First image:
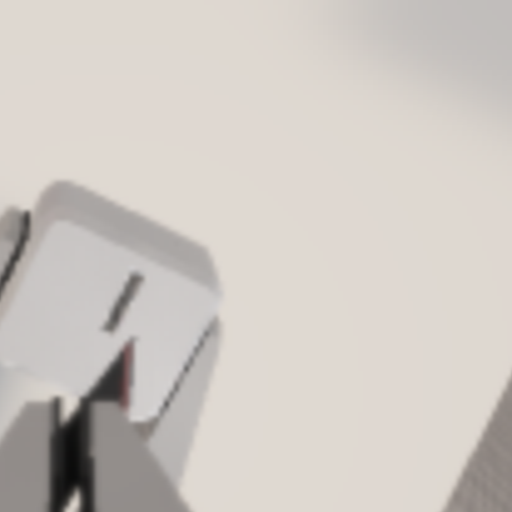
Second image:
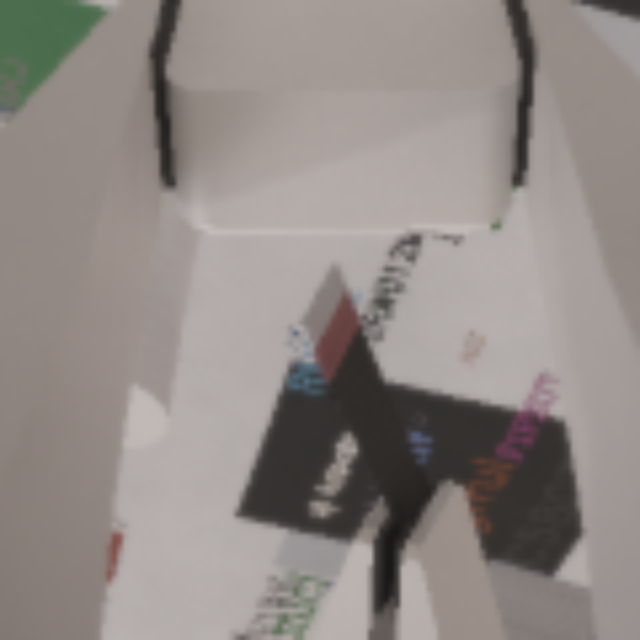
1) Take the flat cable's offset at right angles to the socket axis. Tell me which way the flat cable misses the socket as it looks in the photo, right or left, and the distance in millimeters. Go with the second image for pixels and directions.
Left, 1.4 millimeters
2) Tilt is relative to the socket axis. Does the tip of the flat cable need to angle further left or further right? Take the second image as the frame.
Further right
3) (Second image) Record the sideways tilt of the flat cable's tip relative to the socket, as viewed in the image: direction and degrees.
Left, 15.5°
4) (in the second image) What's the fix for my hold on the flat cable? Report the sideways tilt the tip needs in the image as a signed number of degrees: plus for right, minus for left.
15.5°
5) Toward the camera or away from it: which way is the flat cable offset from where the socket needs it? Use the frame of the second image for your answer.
Toward
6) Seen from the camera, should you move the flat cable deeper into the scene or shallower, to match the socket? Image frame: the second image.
Deeper
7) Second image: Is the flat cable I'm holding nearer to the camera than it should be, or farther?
It's nearer than it should be.
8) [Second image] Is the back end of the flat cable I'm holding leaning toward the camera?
No.
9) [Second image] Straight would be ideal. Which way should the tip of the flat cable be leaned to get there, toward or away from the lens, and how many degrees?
Away from the lens, 6.8°
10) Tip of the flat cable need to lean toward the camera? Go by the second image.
No
